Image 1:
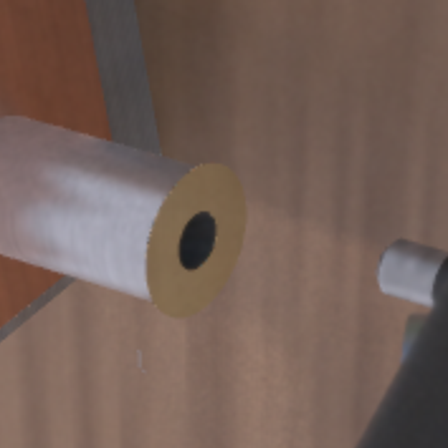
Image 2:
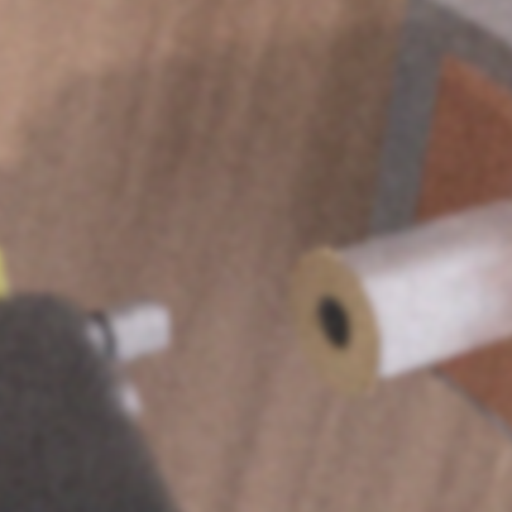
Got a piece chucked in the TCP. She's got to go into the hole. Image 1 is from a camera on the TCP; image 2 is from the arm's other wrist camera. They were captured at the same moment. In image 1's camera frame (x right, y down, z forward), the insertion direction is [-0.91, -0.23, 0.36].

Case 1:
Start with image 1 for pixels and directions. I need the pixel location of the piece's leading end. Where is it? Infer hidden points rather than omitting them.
x=387, y=264
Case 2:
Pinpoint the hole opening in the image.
x=197, y=240
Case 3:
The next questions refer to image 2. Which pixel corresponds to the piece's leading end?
x=159, y=320
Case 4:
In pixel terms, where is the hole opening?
x=334, y=322
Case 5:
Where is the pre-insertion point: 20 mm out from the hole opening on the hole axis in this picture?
x=66, y=409
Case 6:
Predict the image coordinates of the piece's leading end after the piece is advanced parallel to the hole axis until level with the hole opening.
x=299, y=276
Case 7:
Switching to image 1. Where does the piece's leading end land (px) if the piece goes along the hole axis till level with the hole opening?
x=239, y=220
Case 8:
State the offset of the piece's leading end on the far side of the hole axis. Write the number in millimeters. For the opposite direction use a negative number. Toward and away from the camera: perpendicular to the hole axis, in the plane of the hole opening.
+3.7
